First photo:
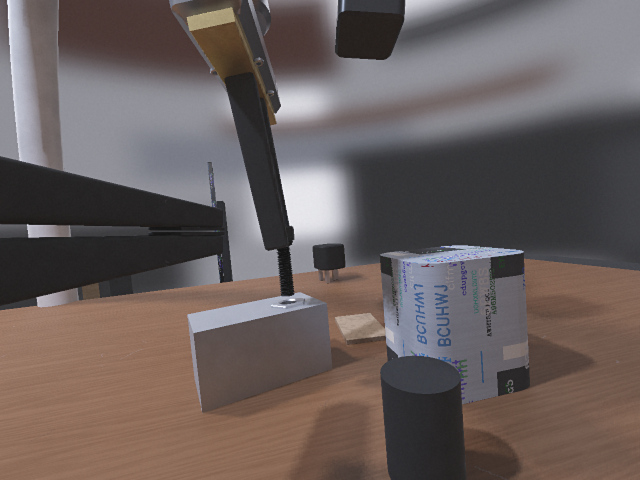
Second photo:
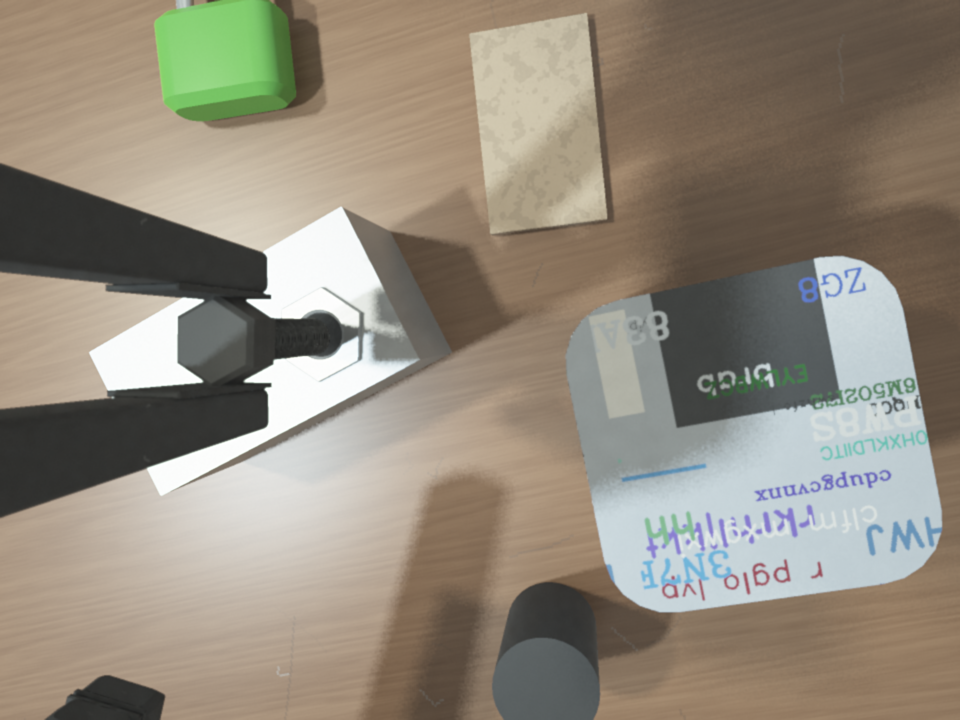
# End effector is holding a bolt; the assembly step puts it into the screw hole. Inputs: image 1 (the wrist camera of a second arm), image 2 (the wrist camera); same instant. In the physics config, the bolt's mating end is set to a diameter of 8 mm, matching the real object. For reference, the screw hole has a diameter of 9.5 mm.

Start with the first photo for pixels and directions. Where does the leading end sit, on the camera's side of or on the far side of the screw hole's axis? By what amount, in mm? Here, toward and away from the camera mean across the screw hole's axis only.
Camera's side, 0.4 mm
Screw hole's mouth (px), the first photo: (288, 301)
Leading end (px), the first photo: (287, 295)
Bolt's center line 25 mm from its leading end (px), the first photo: (283, 250)
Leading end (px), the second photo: (312, 337)
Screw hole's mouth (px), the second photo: (319, 334)
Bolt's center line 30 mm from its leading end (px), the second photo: (239, 340)
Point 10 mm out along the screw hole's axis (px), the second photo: (299, 335)
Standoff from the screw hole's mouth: 3.8 mm
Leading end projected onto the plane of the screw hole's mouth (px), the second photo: (319, 336)
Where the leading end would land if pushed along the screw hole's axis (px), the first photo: (288, 301)
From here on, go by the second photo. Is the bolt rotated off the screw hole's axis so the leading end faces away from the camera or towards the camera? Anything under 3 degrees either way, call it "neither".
neither
